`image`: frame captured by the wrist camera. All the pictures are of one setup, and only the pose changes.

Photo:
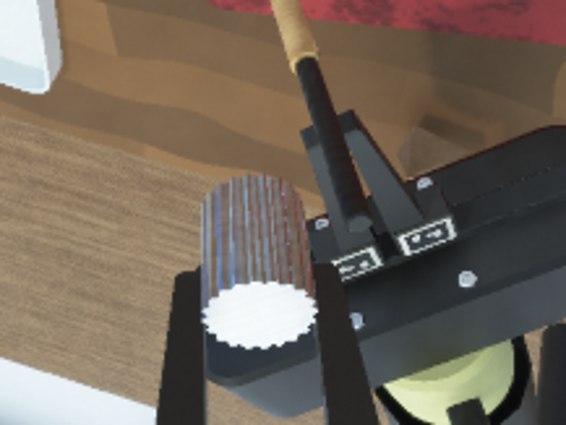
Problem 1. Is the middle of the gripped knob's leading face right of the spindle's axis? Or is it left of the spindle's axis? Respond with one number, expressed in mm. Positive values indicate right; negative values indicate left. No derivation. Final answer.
-17.3
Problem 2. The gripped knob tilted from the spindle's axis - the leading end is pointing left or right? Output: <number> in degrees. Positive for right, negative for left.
6
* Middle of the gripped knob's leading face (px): x=253, y=209
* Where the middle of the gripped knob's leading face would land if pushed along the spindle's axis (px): x=244, y=169
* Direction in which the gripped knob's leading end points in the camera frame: [-0.04, -0.67, 0.74]

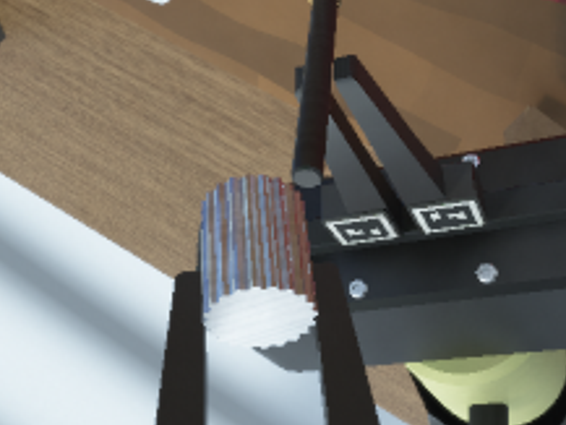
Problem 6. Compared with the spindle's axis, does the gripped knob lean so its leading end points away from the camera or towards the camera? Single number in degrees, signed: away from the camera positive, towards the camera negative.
2
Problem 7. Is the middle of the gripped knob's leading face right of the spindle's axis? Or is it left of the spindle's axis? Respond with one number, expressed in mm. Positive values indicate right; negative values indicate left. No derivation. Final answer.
-8.3
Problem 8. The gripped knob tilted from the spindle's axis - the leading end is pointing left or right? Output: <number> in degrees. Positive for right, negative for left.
-10
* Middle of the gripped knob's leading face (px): x=252, y=207
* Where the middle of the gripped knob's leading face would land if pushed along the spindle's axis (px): x=258, y=171
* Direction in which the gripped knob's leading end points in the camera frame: [-0.05, -0.71, 0.71]

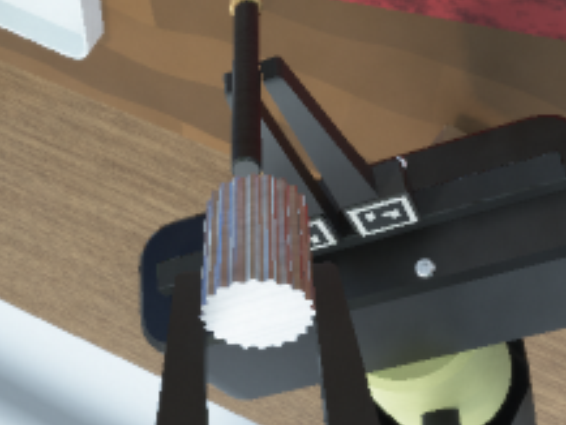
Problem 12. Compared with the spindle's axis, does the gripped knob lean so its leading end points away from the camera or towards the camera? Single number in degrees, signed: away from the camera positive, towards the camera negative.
0
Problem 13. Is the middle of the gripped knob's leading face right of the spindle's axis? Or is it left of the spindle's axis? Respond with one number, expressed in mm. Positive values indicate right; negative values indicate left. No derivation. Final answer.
1.7
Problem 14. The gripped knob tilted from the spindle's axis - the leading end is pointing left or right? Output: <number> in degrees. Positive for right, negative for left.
0
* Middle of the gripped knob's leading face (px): x=256, y=209
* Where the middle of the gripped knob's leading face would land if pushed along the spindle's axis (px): x=256, y=166
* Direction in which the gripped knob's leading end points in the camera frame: [0.00, -0.66, 0.75]

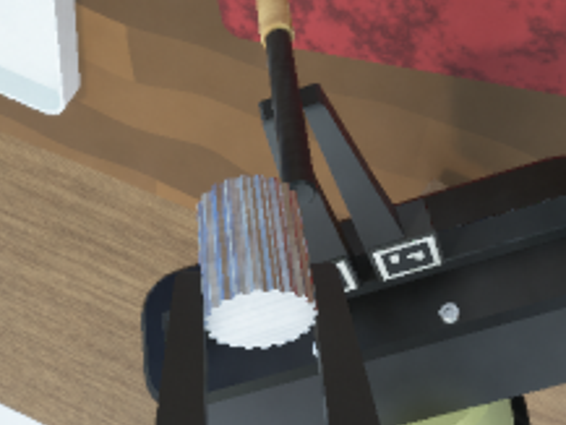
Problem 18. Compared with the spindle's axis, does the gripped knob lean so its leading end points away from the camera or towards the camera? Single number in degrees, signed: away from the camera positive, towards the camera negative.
-10
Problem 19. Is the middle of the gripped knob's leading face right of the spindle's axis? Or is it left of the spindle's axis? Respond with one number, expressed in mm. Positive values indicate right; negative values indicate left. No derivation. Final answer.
-8.6
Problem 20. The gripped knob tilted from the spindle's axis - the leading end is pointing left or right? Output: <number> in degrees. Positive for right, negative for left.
-2
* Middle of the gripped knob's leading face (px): x=248, y=207
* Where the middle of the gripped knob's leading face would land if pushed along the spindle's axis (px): x=247, y=200
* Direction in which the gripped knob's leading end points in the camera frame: [-0.09, -0.73, 0.68]

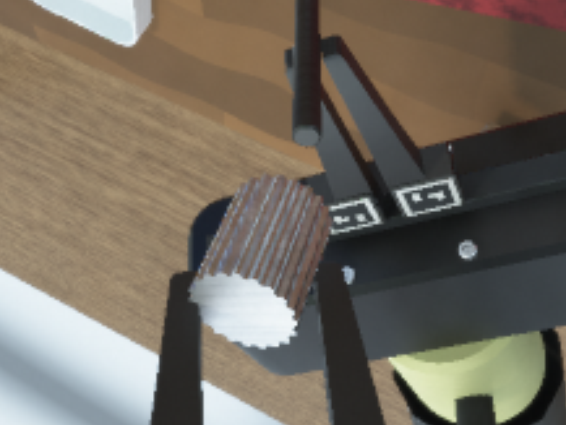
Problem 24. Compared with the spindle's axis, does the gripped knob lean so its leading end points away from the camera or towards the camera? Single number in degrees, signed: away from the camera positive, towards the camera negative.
1
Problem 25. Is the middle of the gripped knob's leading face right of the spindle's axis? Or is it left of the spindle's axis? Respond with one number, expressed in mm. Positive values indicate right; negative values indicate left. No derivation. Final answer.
-3.8
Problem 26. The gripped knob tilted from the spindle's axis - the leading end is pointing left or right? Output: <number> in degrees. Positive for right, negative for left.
15
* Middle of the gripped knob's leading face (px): x=283, y=211
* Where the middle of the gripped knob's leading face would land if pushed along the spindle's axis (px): x=286, y=127
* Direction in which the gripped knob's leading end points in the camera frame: [0.32, -0.62, 0.72]

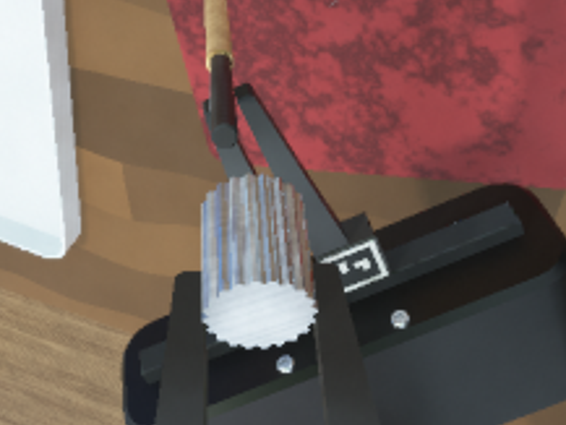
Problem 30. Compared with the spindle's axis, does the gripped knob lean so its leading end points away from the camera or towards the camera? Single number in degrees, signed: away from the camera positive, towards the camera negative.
-20
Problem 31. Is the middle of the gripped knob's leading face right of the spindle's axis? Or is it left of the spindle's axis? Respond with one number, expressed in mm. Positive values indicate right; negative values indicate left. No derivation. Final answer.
3.7
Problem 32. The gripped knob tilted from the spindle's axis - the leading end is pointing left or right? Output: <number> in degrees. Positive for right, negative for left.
2
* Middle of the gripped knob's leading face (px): x=253, y=209
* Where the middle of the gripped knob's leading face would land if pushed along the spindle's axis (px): x=243, y=136
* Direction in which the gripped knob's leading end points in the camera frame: [-0.04, -0.67, 0.74]

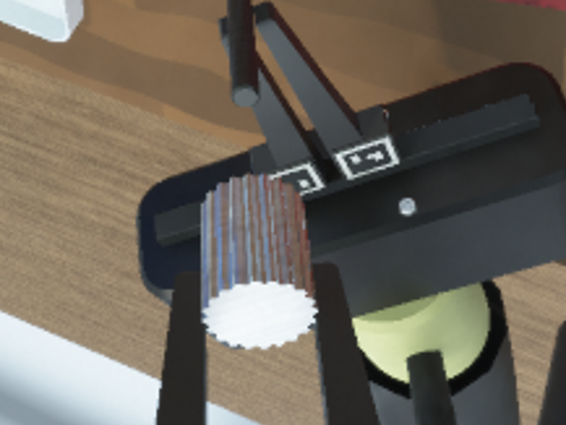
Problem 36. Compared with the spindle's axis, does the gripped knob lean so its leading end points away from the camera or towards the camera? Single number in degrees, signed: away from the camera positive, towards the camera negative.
0
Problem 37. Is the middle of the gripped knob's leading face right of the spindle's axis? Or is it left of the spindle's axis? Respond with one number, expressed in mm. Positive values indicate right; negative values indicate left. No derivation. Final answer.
0.0
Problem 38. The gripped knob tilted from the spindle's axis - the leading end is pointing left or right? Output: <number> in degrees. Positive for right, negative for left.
0
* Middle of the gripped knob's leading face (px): x=253, y=209
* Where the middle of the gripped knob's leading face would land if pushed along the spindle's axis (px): x=245, y=98
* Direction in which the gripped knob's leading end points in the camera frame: [-0.04, -0.67, 0.74]
